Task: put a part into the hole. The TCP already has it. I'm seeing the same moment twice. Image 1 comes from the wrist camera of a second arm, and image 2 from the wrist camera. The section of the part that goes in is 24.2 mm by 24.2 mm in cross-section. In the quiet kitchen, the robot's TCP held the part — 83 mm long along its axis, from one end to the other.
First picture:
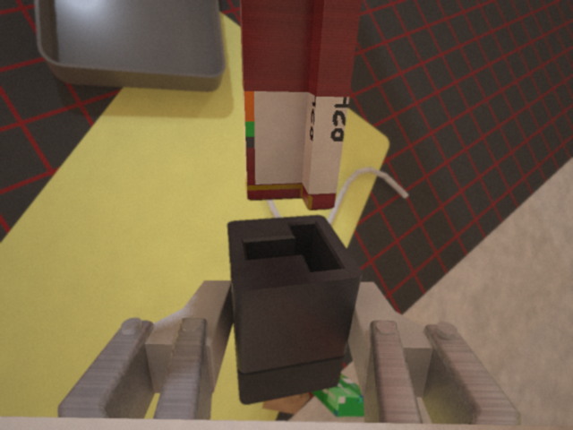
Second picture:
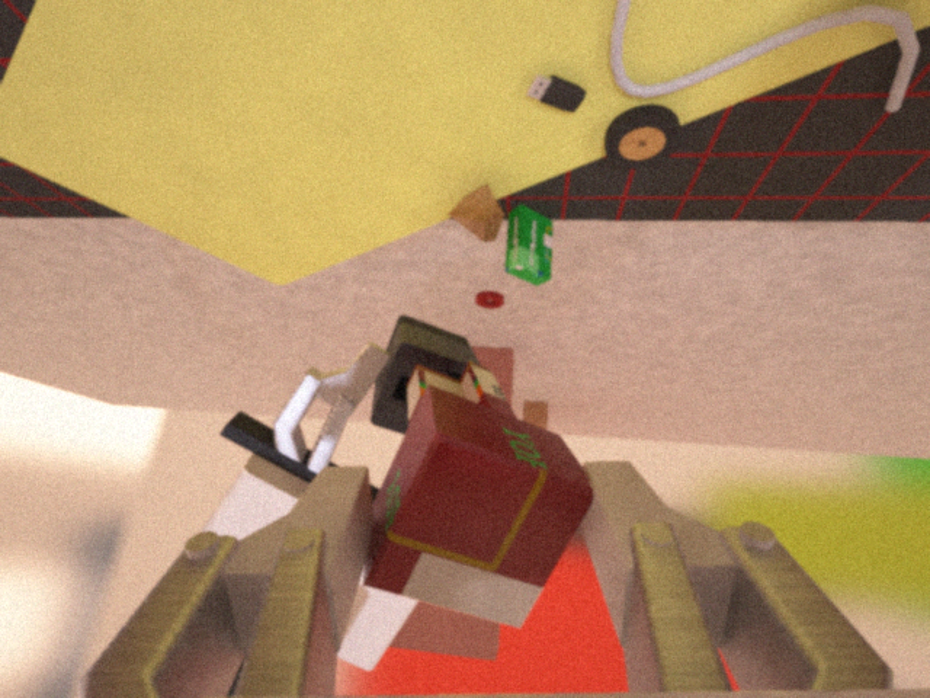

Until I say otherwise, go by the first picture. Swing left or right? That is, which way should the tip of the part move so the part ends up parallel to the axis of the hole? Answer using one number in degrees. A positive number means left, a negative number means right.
0
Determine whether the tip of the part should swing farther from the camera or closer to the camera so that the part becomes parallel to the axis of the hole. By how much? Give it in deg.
0°
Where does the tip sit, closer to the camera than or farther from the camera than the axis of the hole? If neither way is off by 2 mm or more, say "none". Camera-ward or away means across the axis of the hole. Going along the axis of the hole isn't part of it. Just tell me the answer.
farther
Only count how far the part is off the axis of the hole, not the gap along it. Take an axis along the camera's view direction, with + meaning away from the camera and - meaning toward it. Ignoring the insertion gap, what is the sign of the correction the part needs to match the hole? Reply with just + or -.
-
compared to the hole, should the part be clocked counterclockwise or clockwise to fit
counterclockwise
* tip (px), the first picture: (285, 195)
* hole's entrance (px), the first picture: (287, 245)
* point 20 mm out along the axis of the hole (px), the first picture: (290, 184)
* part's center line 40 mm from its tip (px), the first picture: (290, 49)
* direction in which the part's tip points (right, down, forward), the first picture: [-0.04, 0.87, 0.48]
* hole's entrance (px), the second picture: (428, 397)
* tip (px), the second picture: (443, 385)
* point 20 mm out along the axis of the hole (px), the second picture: (431, 419)
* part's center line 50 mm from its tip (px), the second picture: (461, 455)
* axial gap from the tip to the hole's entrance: 11.9 mm
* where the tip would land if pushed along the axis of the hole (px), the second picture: (440, 374)
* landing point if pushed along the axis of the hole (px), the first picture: (283, 227)
